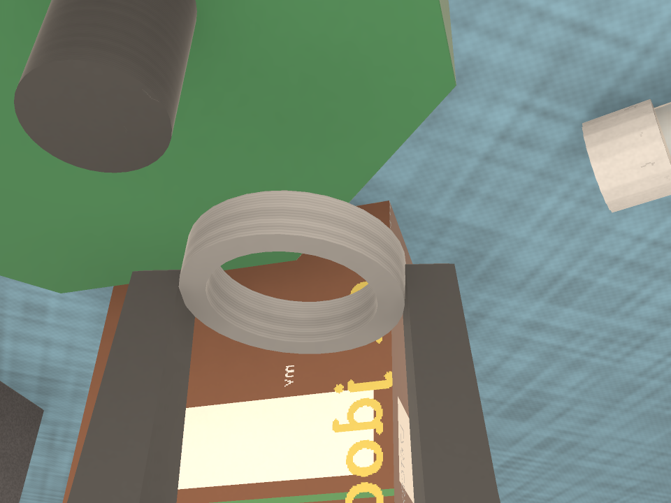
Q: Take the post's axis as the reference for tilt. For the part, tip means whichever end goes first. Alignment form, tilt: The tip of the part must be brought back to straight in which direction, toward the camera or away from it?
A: The tip must be brought back 2° away from the camera.
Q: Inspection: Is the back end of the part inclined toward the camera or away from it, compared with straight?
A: The back end is inclined 2° away from the camera.
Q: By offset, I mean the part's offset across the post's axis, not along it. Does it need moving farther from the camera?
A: No.
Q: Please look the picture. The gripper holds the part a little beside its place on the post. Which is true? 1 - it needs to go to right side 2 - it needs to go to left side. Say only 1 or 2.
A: 2
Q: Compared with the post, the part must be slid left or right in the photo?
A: Left
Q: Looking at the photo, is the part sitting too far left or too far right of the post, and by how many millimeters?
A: Too far right, 30 mm
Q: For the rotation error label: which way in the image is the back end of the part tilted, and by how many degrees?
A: Left, 2°
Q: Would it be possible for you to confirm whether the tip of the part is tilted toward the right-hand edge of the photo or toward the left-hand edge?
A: It is tilted toward the right-hand edge.
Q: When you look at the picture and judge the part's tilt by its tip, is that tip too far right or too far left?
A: The tip is too far right.
